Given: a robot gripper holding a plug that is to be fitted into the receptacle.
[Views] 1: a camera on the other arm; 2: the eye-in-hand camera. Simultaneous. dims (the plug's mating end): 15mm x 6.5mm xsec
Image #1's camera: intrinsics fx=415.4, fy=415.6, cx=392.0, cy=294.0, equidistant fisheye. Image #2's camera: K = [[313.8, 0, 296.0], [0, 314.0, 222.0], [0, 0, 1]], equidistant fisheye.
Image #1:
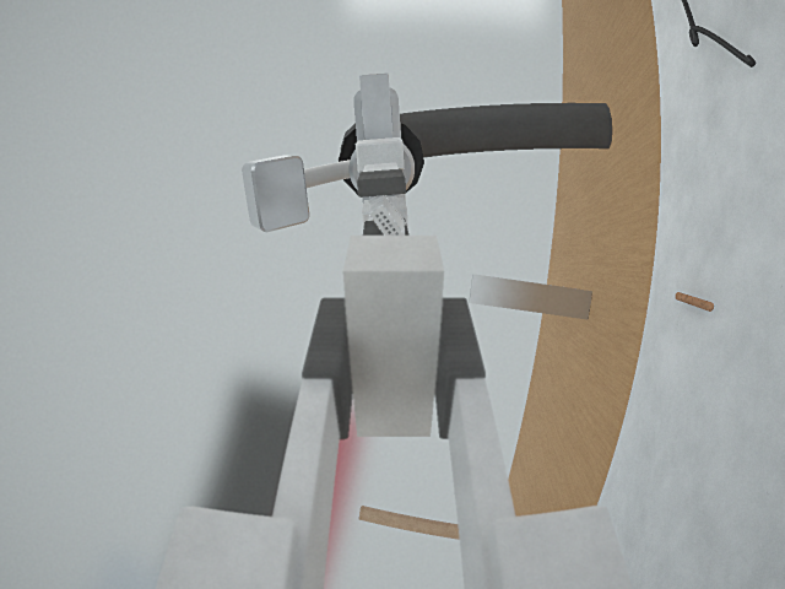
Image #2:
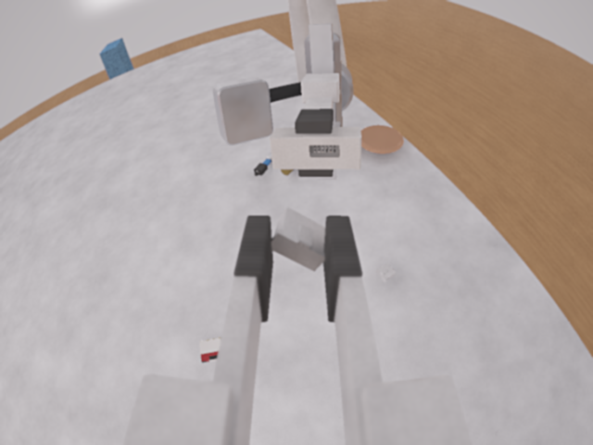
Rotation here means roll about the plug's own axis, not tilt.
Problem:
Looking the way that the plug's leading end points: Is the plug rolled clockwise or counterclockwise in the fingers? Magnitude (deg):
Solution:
Clockwise, 30°
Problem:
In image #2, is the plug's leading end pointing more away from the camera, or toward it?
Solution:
Away
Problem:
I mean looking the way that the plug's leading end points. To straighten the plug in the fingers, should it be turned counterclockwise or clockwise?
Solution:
Counterclockwise
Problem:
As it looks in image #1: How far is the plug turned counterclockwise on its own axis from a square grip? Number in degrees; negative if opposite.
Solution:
30
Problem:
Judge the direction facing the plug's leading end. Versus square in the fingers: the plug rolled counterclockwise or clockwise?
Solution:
Counterclockwise
